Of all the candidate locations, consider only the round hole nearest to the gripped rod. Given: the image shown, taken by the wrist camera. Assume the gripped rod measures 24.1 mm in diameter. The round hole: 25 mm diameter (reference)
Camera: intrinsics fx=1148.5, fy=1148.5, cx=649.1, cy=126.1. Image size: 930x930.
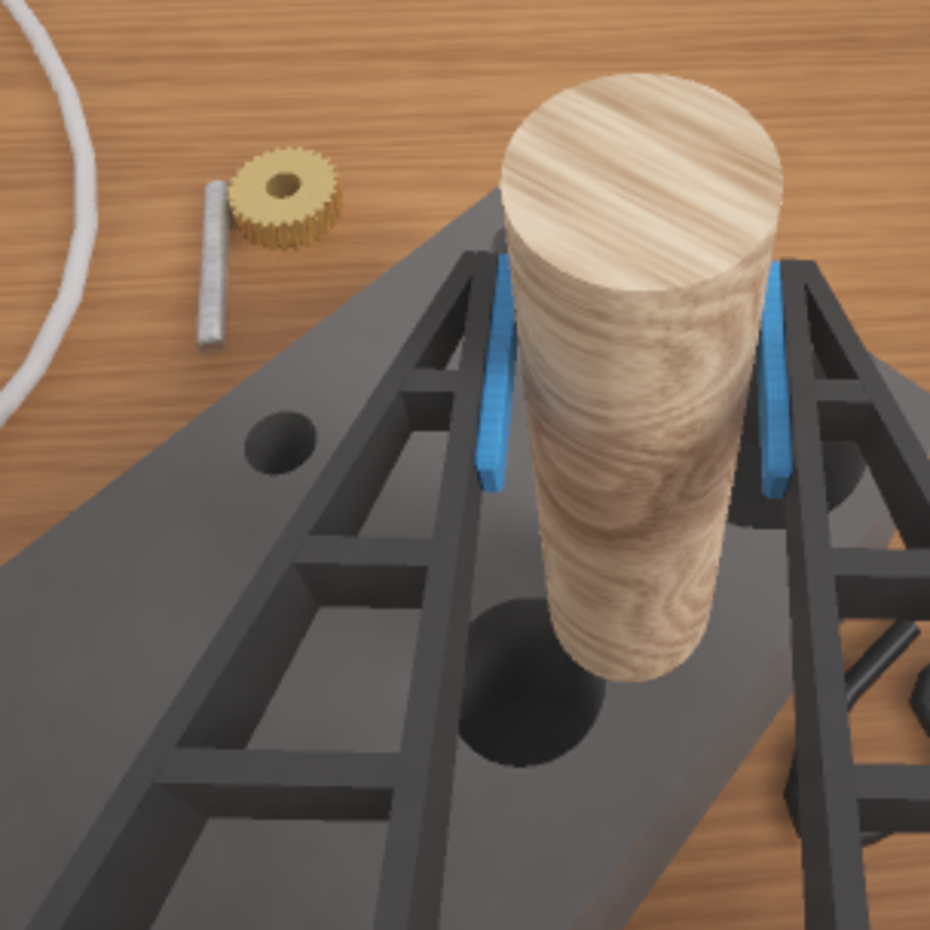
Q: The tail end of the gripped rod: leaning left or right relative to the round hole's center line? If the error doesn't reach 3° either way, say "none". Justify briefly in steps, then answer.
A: Tip at (630, 595)
50 mm back along its center line: (634, 437)
If it were straight, that would be at (647, 420)
The difference has a component of 12.8 px left
At about 8.55 px/mm, that's 12.8 / 8.55 = 1.5 mm
Its tail end leans asin(1.5 / 50) = 2° that way, so its tip points right
=> none
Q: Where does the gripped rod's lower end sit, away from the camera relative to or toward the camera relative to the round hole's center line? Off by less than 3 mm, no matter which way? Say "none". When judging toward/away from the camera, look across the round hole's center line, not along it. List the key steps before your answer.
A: Tip at (630, 595), round hole at (525, 678)
Gap along the axis ≈ 16.7 mm
Pushed straight in, it lands at (625, 639)
Its miss has a component of 38.6 px away from the camera
Scale that way ≈ 6.63 px/mm
Offset = 38.6 / 6.63 = 5.8 mm
=> away
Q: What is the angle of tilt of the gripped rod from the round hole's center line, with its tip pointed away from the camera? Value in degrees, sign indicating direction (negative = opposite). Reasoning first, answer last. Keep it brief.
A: If it were straight, the gripped rod would be seen about 22° from end-on
It's seen about 20° from end-on
Its tail end leans 22 - 20 = 2° toward the camera, so its tip points away from the camera
=> +2
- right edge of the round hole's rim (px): (606, 677)
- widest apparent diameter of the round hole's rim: 172 px
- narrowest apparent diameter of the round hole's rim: 159 px
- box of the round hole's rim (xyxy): [444, 597, 606, 767]
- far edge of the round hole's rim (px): (529, 597)
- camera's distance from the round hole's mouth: 19.8 cm
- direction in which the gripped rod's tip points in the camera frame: [-0.02, 0.67, 0.74]
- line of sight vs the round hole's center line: 19°
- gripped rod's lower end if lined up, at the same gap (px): (523, 636)
